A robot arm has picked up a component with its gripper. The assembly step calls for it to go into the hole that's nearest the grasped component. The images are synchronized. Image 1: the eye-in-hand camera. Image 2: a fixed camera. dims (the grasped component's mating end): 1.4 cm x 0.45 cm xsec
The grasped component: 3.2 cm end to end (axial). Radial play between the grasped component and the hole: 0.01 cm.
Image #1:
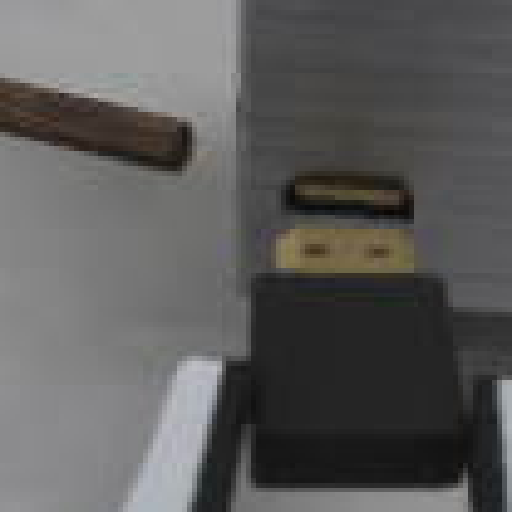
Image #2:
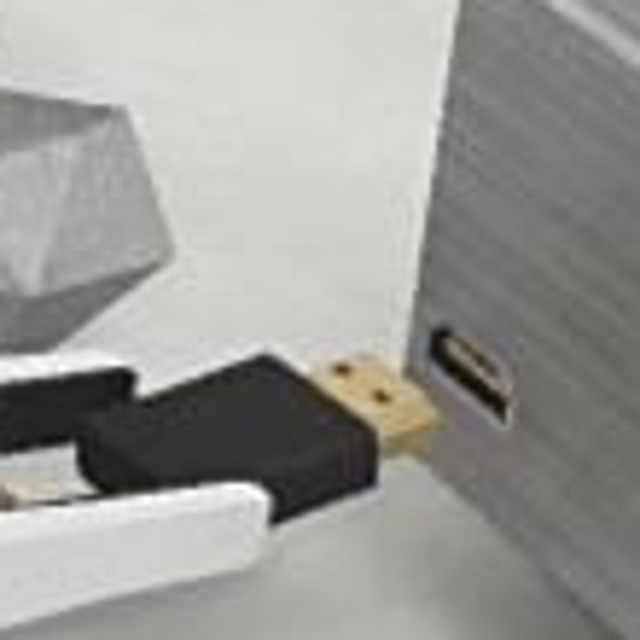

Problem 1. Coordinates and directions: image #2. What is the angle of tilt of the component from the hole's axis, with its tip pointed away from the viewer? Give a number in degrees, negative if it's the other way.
+0.6
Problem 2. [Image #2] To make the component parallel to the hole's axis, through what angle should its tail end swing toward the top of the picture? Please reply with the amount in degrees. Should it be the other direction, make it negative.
+9.7
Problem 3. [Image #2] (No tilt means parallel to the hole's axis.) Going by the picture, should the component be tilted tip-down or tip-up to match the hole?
tip-down
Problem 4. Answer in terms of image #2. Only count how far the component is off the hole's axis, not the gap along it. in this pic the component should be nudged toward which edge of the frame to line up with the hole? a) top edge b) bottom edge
a
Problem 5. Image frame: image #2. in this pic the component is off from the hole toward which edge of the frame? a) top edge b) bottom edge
b
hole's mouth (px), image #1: (349, 197)
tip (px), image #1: (344, 243)
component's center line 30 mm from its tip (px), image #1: (358, 448)
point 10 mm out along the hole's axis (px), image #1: (344, 242)
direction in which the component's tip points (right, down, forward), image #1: [-0.10, -0.68, 0.72]
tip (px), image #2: (396, 390)
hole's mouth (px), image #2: (469, 369)
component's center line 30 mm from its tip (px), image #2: (146, 484)
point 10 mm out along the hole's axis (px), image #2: (384, 382)
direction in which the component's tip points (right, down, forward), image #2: [0.84, -0.25, 0.47]
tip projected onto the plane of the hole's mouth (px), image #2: (467, 379)
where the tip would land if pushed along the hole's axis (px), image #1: (348, 206)
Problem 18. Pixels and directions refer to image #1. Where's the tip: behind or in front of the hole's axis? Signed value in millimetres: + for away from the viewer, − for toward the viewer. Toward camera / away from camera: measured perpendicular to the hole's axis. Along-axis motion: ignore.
+1.1
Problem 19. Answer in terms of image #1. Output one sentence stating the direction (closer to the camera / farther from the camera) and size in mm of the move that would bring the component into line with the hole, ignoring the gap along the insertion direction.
Move it 1.1 mm closer to the camera.
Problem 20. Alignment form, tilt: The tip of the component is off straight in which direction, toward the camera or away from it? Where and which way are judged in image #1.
The tip is off straight by 7.7° toward the camera.
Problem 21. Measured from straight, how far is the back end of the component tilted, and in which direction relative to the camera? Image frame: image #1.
7.7°, away from the camera
